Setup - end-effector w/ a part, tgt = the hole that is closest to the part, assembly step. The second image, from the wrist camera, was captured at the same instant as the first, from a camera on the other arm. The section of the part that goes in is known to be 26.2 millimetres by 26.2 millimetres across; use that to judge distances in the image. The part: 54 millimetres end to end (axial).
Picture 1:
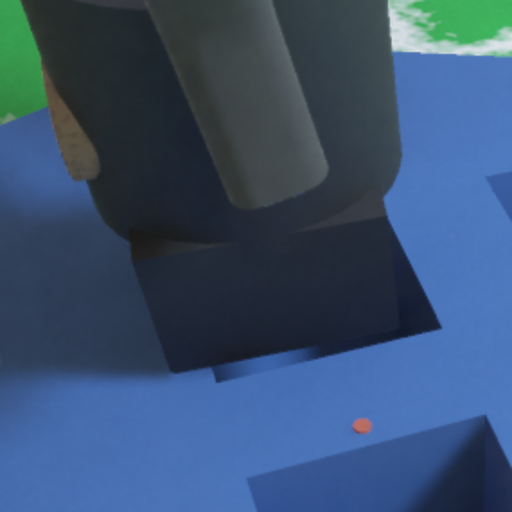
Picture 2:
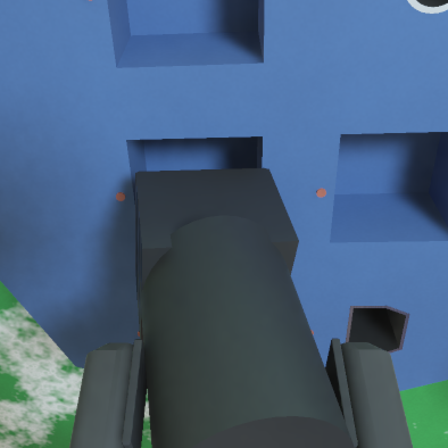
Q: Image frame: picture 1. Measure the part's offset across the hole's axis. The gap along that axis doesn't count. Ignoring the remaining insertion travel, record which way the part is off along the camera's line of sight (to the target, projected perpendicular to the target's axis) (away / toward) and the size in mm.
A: Toward, 0.7 mm

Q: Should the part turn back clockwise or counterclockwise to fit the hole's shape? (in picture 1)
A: counterclockwise

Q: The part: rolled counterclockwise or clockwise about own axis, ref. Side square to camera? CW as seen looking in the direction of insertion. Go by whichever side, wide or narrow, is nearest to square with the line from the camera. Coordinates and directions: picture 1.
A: Clockwise

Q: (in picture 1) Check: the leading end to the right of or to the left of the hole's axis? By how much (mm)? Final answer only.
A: 3.5 mm left

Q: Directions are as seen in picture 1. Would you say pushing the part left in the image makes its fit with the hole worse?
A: Yes

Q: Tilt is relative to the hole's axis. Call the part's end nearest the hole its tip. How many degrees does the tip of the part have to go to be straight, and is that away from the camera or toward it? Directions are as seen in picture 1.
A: 11°, toward the camera

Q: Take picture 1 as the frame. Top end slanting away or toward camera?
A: toward

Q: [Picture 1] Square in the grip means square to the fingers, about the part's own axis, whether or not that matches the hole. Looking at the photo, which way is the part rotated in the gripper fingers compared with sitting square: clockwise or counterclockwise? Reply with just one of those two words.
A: clockwise

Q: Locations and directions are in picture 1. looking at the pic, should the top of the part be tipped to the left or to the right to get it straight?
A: right
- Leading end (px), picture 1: [273, 269]
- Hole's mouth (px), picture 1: [303, 283]
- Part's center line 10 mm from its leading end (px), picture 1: [261, 216]
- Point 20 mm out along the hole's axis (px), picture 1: [290, 152]
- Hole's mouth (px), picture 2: [197, 194]
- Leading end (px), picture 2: [197, 217]
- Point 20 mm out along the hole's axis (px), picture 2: [192, 257]
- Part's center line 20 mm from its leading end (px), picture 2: [213, 290]
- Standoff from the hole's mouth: 3.3 mm
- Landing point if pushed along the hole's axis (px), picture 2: [198, 208]
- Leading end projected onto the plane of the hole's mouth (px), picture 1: [275, 290]

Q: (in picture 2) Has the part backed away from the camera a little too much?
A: Yes
